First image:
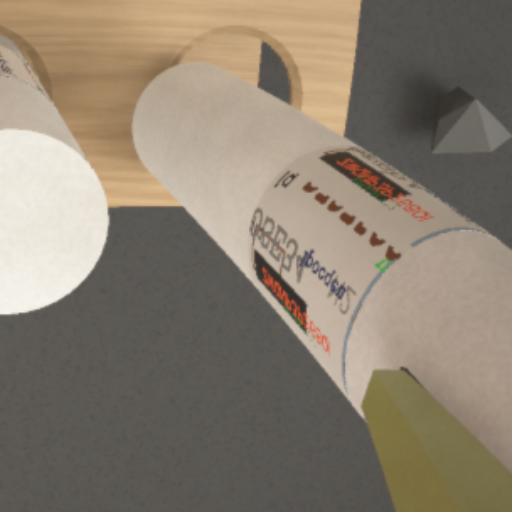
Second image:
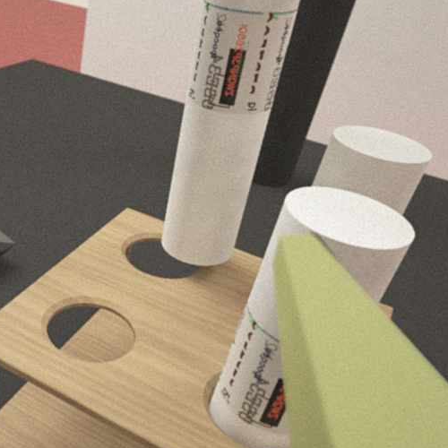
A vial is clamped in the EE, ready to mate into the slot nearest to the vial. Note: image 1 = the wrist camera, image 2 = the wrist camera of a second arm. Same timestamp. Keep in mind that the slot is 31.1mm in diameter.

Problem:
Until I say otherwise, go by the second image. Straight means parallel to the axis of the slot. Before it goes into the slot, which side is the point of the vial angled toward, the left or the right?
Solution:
It's angled toward the right.
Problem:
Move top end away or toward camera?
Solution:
away
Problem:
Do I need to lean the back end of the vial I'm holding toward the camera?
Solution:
No.
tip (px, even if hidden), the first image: (192, 125)
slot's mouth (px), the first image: (234, 100)
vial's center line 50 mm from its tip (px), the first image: (297, 207)
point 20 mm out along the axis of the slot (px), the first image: (268, 127)
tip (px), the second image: (196, 247)
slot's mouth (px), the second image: (162, 254)
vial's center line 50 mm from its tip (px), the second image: (221, 131)
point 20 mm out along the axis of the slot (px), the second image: (172, 212)
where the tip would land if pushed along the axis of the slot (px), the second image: (192, 260)
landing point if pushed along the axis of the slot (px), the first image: (183, 116)
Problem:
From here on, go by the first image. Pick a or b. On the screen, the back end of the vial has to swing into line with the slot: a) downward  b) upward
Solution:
a
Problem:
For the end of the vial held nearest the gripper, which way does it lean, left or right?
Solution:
right
